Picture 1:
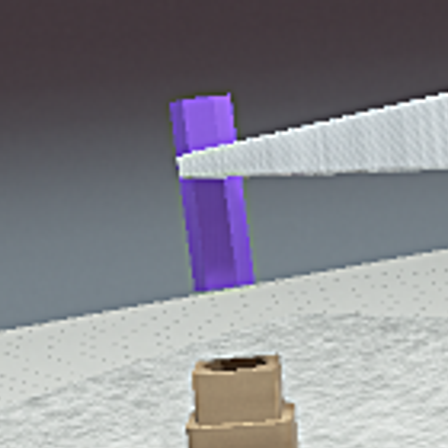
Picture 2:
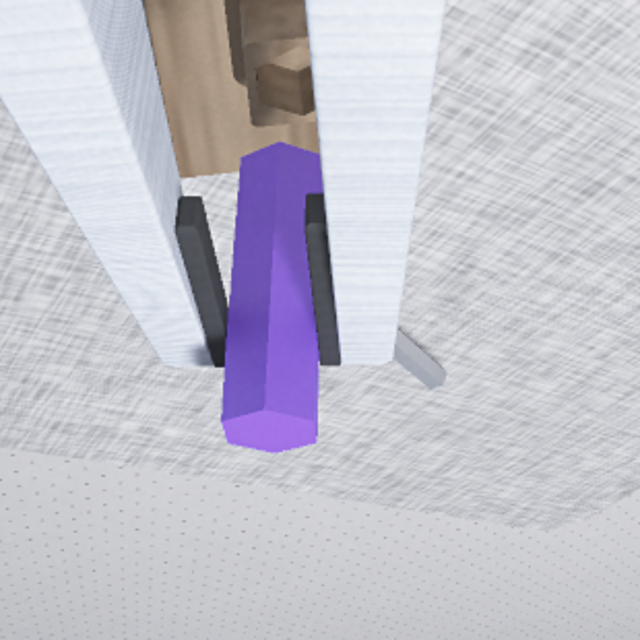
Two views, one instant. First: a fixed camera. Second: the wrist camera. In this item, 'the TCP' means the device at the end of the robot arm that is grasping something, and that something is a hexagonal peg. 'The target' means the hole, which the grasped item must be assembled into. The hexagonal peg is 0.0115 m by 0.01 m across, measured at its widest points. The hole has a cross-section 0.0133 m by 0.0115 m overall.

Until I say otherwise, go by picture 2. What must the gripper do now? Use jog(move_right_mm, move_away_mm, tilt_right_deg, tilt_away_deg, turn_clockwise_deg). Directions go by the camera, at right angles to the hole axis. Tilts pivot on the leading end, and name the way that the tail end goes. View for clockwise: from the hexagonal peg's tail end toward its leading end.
jog(3.4, -1.0, 7, -3, 1)
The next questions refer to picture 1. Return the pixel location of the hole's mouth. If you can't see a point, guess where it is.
[236, 364]
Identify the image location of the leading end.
[224, 287]
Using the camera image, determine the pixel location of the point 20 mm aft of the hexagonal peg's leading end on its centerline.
[210, 182]
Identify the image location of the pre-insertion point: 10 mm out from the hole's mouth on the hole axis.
[231, 312]
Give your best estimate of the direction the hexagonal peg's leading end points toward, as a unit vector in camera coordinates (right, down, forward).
[0.13, 0.99, 0.03]
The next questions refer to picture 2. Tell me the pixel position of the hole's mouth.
[301, 82]
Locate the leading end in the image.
[283, 170]
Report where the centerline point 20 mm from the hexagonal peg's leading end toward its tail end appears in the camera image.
[275, 307]
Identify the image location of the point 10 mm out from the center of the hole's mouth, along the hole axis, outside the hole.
[307, 137]
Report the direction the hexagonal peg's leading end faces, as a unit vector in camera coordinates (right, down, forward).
[0.00, -0.95, 0.31]
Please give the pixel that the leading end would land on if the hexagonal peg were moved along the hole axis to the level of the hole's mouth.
[275, 90]
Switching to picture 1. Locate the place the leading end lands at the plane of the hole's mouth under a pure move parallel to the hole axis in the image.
[231, 361]
